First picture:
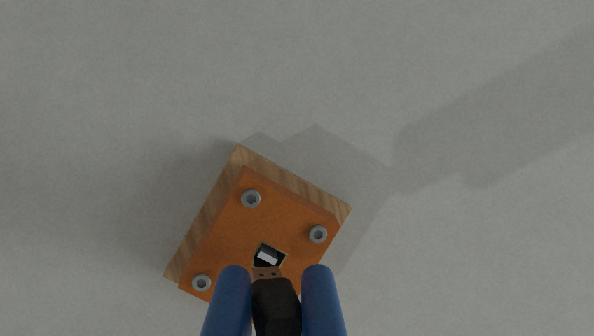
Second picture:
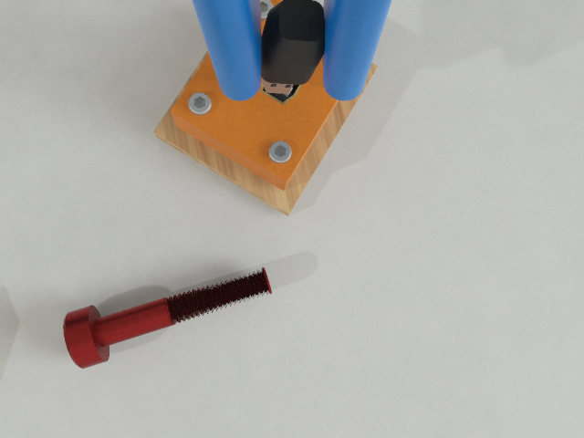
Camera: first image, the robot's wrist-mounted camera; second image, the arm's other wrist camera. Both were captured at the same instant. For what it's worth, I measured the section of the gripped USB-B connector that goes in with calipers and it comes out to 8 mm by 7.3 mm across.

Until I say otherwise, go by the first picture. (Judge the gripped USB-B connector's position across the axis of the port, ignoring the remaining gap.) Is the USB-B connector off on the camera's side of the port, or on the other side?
the other side
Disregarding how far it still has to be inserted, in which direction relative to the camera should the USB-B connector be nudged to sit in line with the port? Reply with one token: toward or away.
toward
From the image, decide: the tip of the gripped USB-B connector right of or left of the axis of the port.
Left
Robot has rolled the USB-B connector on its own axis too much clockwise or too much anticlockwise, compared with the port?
anticlockwise
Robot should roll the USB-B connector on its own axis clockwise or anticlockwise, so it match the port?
clockwise
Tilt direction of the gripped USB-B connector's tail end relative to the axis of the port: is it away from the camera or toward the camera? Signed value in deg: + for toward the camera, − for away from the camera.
-2
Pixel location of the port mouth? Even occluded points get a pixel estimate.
(267, 259)
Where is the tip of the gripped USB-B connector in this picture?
(265, 277)
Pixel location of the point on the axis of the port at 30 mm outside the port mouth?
(274, 302)
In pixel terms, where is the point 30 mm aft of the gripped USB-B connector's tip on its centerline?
(281, 329)
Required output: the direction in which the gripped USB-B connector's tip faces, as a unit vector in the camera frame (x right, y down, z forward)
[-0.20, -0.23, 0.95]
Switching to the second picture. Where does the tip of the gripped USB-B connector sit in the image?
(277, 79)
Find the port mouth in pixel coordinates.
(280, 84)
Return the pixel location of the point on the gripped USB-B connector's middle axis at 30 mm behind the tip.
(299, 24)
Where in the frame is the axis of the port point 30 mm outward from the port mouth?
(289, 30)
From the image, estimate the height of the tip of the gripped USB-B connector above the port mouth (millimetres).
8.9 mm
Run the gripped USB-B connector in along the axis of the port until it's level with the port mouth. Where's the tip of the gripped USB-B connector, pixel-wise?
(275, 92)
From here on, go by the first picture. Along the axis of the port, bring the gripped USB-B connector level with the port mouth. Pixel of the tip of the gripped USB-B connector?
(263, 266)
